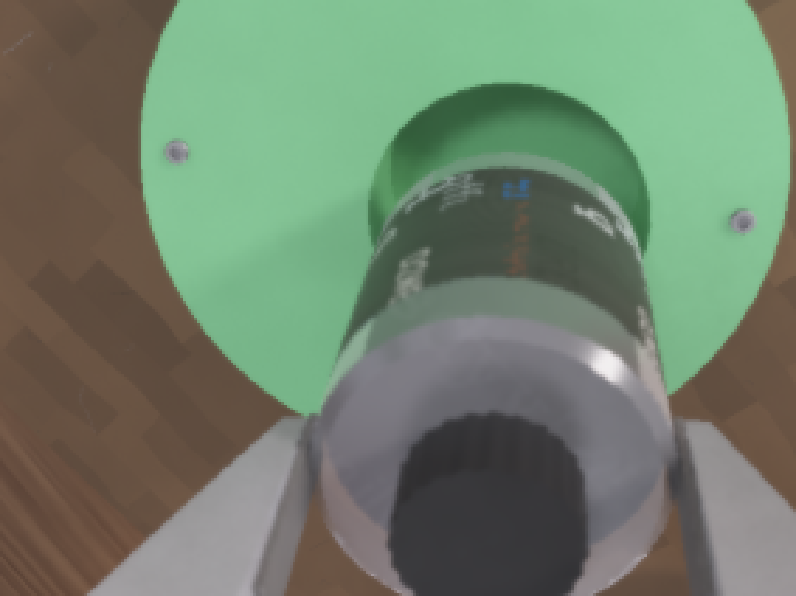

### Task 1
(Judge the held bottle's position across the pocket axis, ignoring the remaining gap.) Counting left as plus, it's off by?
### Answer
-1 mm
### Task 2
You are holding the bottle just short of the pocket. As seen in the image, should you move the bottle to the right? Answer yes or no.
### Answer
No
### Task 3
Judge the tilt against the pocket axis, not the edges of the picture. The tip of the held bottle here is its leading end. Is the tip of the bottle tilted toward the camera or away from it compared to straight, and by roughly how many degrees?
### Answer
Toward the camera, 2°
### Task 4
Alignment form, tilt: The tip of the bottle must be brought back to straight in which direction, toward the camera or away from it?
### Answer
The tip must be brought back 2° away from the camera.
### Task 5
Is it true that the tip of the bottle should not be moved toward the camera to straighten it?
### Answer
Yes
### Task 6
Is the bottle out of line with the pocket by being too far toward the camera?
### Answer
No
